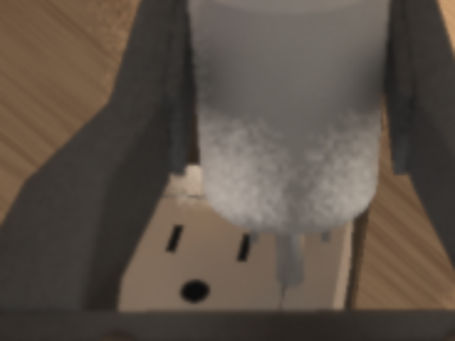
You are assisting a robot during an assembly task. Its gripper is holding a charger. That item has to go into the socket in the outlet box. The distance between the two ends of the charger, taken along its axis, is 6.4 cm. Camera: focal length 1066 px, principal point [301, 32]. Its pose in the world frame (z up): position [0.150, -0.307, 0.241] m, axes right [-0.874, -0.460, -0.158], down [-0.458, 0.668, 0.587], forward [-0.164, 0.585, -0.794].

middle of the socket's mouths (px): [203, 264]
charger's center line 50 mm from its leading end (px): [289, 22]
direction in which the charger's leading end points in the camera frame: [0.00, 0.80, 0.60]
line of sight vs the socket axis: 41.4 degrees
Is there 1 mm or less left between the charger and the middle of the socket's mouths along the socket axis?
yes
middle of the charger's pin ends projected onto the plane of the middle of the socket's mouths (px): [290, 253]
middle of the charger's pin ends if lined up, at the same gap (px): [203, 264]
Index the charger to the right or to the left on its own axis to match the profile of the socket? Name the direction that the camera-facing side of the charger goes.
left
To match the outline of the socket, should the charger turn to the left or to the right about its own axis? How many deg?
left, 9.8 degrees
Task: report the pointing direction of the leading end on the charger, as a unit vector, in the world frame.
[-0.46, 0.89, 0.00]
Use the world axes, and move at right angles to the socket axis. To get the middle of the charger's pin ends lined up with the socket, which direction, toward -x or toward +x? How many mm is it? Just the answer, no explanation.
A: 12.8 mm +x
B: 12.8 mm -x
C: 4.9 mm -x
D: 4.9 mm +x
A
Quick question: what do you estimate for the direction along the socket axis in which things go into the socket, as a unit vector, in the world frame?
[-0.46, 0.89, 0.00]
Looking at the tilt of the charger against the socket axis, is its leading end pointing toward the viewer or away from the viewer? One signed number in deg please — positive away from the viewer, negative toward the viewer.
+0.2
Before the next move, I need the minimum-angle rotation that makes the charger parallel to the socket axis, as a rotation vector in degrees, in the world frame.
[0, 0, 0]
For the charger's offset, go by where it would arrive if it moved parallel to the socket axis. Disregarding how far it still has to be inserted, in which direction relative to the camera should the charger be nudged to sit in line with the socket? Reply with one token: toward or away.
toward
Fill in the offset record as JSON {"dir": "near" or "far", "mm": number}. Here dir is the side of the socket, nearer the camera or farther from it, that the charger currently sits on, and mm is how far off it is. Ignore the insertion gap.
{"dir": "far", "mm": 1.7}
